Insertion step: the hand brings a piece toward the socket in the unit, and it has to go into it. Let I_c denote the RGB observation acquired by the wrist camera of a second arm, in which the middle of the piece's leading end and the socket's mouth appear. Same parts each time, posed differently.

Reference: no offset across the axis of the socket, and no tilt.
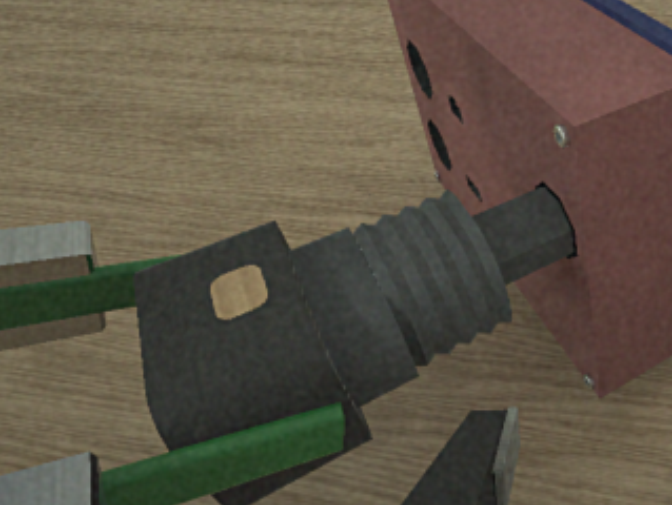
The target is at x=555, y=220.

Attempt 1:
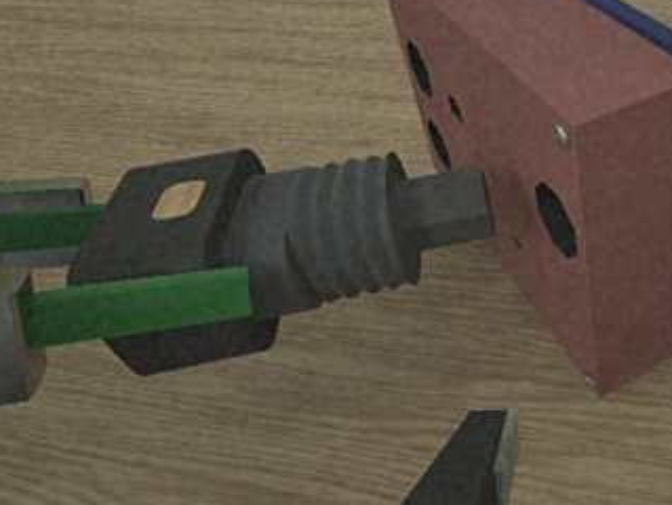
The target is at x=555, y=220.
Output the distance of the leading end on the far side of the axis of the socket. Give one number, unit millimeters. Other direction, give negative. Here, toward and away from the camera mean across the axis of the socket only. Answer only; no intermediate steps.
13.7
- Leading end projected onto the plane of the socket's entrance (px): x=525, y=185

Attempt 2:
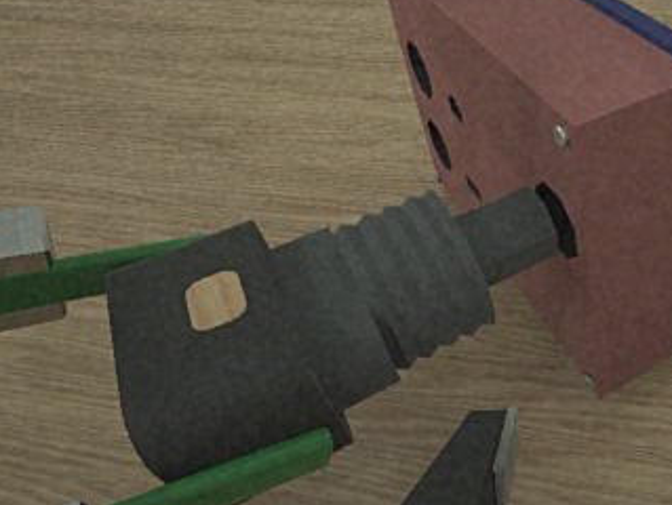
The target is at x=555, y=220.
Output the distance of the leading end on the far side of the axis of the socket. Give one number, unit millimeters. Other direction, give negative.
-0.6
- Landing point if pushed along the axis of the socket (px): x=553, y=214
